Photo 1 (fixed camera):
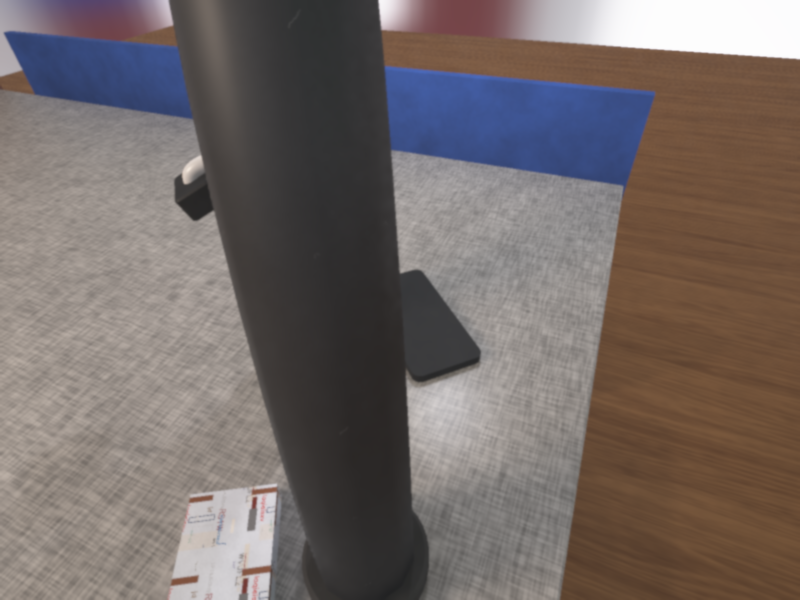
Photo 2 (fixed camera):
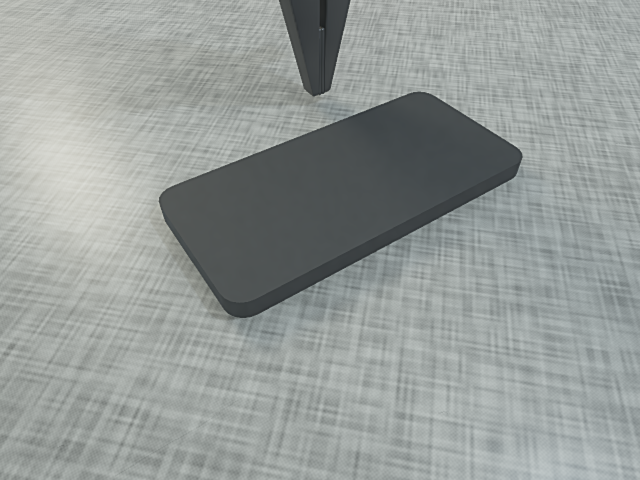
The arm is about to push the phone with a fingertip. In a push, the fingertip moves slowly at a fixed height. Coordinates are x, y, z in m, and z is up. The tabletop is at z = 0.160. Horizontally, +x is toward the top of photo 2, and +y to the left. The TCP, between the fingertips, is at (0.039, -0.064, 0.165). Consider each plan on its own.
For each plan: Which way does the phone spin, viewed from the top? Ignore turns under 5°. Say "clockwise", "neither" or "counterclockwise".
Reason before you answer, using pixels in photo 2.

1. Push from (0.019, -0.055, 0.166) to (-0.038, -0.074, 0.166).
Center of mass: (348, 182)
Path: (301, 109) to (338, 175)
Looking along the push, its line passes 0.003 m right of the center of mass.
That leaves almost no lever to turn it.
Answer: neither

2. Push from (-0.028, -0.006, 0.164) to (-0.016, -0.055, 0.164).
Center of mass: (348, 182)
Path: (199, 165) to (300, 150)
Looking along the push, its line passes 0.031 m left of the center of mass.
The fingertip meets that side 69° from head-on, so it slides along it, and the force ends up near the center of mass.
Answer: neither

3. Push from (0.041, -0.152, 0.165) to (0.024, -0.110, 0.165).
Center of mass: (348, 182)
Path: (468, 88) to (399, 104)
Looking along the push, its line passes 0.050 m right of the center of mass.
Pushing on the right turns it counterclockwise.
Answer: counterclockwise

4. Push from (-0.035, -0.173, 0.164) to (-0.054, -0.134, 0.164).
Center of mass: (348, 182)
Path: (546, 172) to (472, 198)
Looking along the push, its line passes 0.034 m left of the center of mass.
The fingertip meets that side 81° from head-on, so it slides along it, and the force ends up near the center of mass.
Answer: neither

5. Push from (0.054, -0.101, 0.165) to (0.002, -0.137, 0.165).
Center of mass: (348, 182)
Path: (379, 78) to (454, 128)
Looking along the push, its line passes 0.073 m left of the center of mass.
Pushing on the left turns it clockwise.
Answer: clockwise

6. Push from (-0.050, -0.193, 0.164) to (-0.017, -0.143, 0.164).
Center of mass: (348, 182)
Path: (599, 193) to (474, 150)
Looking along the push, its line passes 0.057 m right of the center of mass.
Pushing on the right turns it counterclockwise.
Answer: counterclockwise

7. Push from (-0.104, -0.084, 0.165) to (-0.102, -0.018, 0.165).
Center of mass: (348, 182)
Path: (369, 285) to (197, 281)
Looking along the push, its line passes 0.061 m left of the center of mass.
Pushing on the left turns it clockwise.
Answer: clockwise

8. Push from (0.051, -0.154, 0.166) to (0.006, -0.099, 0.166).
Center of mass: (348, 182)
Path: (468, 79) to (382, 122)
Looking along the push, its line passes 0.025 m right of the center of mass.
Pushing on the right turns it counterclockwise.
Answer: counterclockwise
